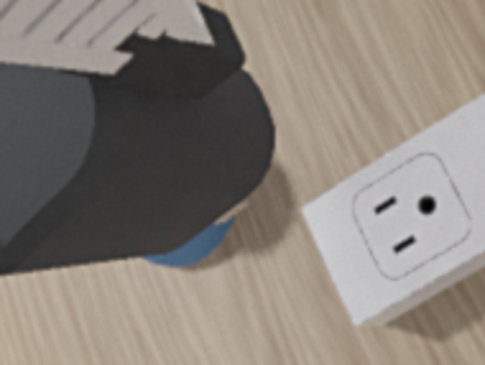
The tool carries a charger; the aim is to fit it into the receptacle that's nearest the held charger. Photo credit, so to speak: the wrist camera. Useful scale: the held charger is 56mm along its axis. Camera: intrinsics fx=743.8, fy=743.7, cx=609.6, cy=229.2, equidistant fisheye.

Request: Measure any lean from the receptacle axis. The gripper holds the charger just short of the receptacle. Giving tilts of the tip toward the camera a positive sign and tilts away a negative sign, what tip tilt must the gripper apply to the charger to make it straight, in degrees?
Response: +5.8°

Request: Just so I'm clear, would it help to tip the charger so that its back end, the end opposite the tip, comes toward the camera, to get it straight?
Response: No

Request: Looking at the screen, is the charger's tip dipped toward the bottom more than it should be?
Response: No

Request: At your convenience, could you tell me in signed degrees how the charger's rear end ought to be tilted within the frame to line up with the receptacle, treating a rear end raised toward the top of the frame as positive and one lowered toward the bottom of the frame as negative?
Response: +6.6°
